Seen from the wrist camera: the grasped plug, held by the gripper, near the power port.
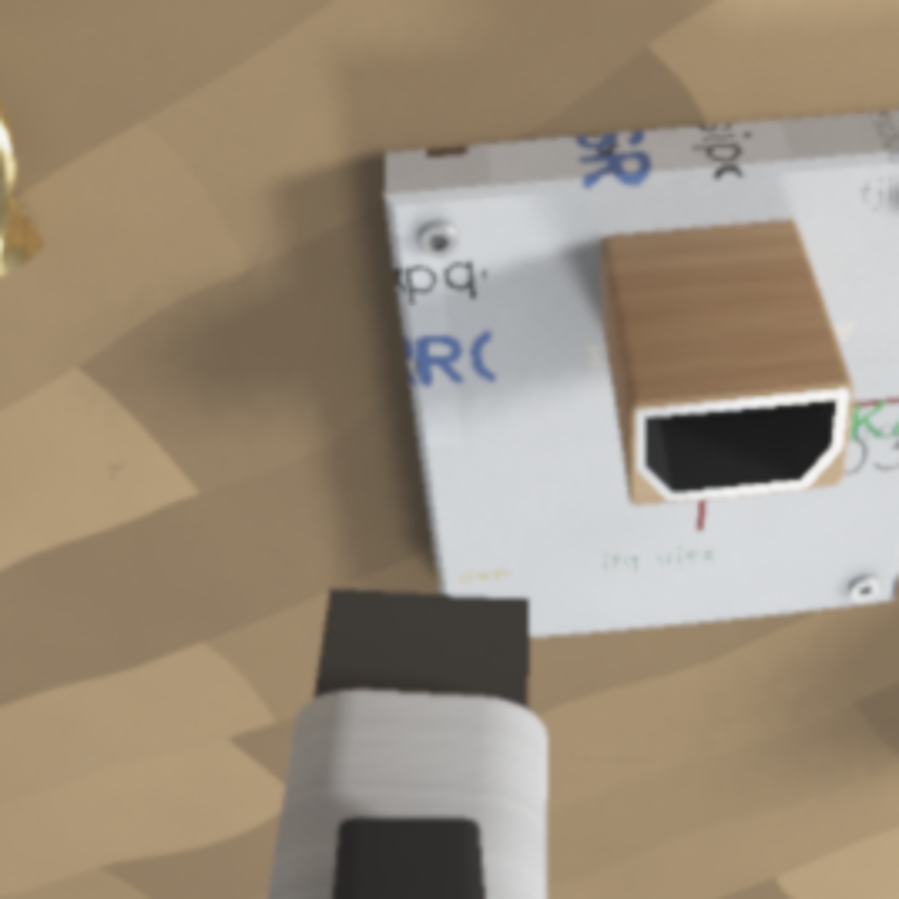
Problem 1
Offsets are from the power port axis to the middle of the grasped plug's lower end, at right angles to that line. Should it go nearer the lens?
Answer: Yes

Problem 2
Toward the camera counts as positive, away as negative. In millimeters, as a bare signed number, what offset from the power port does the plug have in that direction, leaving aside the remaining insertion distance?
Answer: -6.0

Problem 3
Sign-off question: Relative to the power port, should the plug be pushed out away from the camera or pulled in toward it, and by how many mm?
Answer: In toward the camera, 6.0 mm

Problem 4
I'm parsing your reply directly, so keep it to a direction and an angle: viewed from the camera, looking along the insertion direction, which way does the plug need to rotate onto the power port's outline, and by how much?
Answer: counterclockwise 6°

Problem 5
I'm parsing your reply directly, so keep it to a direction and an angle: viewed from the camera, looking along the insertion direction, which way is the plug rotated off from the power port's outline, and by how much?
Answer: clockwise 6°

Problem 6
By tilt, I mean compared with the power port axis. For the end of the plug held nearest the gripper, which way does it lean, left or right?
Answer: left

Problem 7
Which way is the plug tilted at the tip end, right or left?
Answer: Right

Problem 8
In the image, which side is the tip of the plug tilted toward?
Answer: Right

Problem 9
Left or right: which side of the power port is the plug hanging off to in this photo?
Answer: left
